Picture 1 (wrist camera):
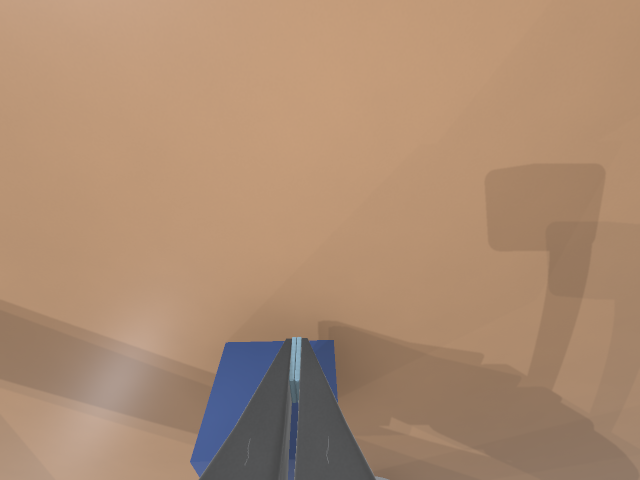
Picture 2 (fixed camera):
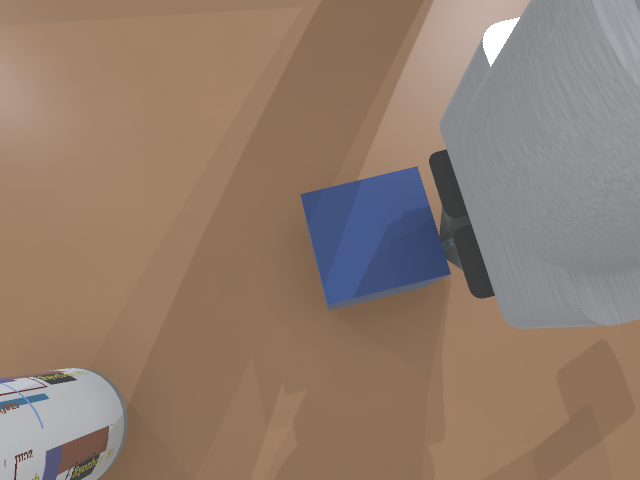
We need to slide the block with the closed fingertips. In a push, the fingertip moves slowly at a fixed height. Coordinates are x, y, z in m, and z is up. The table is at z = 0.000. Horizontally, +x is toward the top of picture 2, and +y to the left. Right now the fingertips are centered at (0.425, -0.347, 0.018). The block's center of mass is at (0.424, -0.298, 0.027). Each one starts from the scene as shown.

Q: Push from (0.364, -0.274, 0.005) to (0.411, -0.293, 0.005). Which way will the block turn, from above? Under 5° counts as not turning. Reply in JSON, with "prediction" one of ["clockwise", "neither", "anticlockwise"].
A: {"prediction": "clockwise"}

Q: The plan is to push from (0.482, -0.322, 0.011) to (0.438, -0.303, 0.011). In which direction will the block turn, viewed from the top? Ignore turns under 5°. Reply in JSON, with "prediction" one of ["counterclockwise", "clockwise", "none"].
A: {"prediction": "clockwise"}

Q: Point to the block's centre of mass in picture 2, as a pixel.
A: (369, 244)
